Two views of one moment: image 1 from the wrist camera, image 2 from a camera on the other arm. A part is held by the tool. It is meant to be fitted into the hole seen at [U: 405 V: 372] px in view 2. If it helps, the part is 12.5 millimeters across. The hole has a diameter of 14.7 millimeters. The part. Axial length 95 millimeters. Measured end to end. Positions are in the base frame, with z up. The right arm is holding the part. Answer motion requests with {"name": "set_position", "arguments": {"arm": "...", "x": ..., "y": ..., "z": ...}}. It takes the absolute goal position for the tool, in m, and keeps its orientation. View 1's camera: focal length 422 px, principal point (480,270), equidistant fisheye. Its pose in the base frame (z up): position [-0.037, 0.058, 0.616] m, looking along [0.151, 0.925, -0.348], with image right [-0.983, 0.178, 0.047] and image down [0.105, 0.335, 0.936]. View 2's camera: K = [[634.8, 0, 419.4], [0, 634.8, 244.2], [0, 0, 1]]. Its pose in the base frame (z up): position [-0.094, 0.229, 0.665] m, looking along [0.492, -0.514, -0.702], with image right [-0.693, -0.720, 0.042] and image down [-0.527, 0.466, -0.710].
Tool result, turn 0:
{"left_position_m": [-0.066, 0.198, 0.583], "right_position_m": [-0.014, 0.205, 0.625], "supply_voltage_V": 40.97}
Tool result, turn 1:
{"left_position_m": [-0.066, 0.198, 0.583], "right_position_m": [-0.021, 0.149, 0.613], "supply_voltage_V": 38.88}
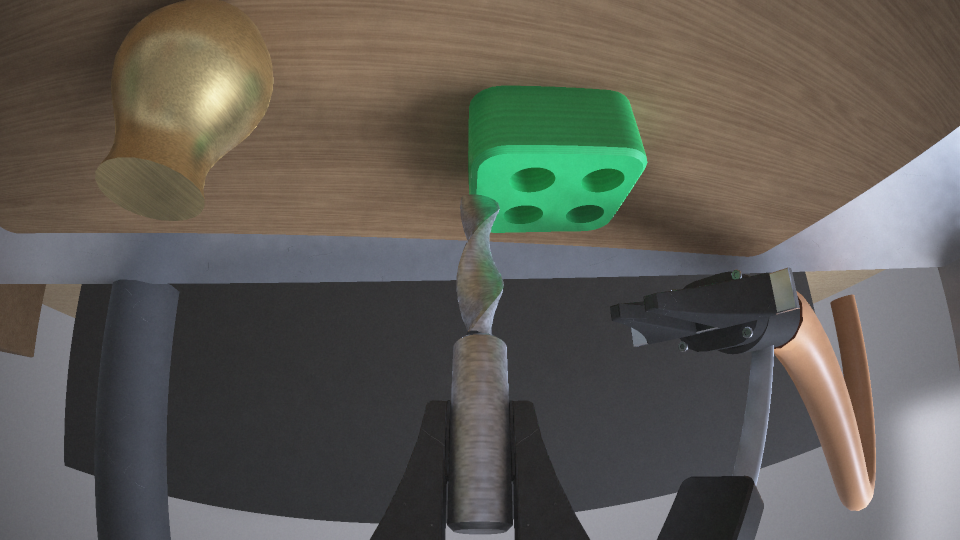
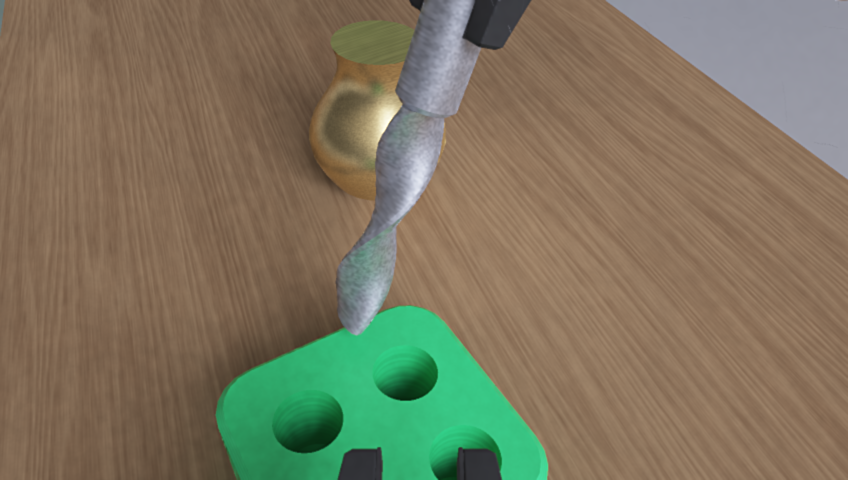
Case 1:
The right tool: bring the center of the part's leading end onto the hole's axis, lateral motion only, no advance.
{"name": "set_position", "arguments": {"arm": "right", "x": -0.038, "y": 0.148, "z": 0.613}}
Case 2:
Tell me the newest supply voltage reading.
38.88 V
